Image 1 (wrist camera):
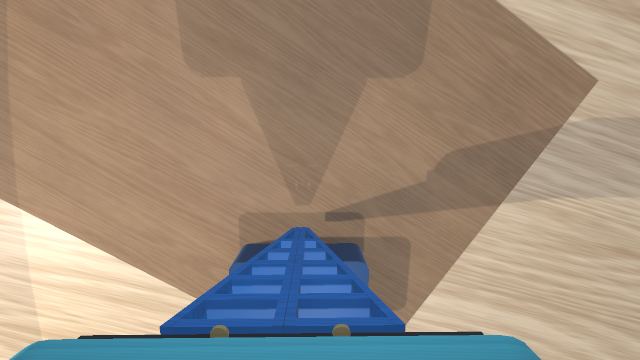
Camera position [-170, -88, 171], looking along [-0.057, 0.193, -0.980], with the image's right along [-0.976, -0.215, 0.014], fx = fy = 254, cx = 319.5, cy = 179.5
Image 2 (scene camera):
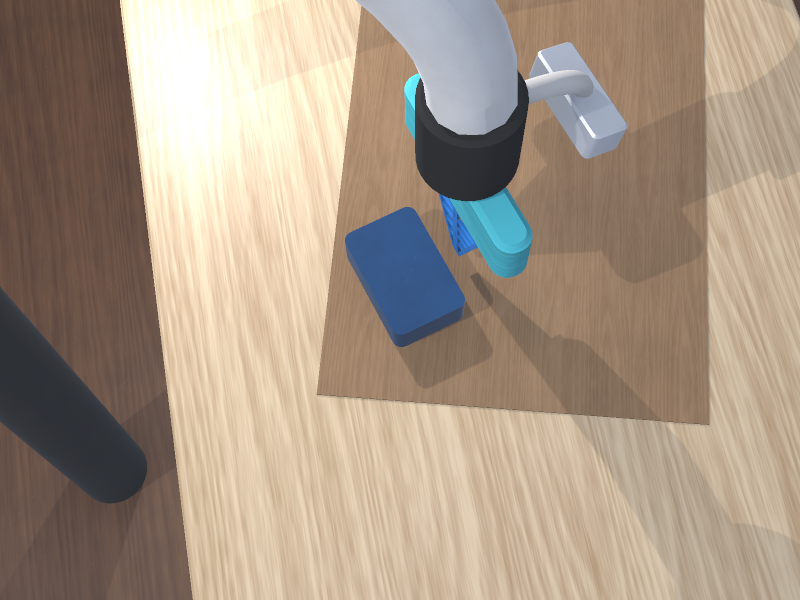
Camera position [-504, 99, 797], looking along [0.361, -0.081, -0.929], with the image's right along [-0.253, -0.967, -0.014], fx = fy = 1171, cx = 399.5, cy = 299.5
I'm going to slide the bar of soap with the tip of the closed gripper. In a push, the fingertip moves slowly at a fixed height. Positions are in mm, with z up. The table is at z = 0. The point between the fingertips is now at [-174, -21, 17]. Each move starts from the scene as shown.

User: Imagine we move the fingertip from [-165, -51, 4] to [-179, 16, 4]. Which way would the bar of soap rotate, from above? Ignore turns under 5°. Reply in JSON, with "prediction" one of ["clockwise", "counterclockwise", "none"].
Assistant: {"prediction": "none"}

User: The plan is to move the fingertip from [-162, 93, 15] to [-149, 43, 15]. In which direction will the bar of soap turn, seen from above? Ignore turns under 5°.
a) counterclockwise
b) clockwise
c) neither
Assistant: b

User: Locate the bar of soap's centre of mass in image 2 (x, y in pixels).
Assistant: [404, 276]

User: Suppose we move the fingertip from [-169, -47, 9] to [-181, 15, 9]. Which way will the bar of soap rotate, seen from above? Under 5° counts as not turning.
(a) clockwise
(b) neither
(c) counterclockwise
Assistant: b

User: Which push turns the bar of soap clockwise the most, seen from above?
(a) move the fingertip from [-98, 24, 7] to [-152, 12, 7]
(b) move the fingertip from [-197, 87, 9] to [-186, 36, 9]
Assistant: (a)

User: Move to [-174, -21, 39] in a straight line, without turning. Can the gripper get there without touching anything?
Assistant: Yes
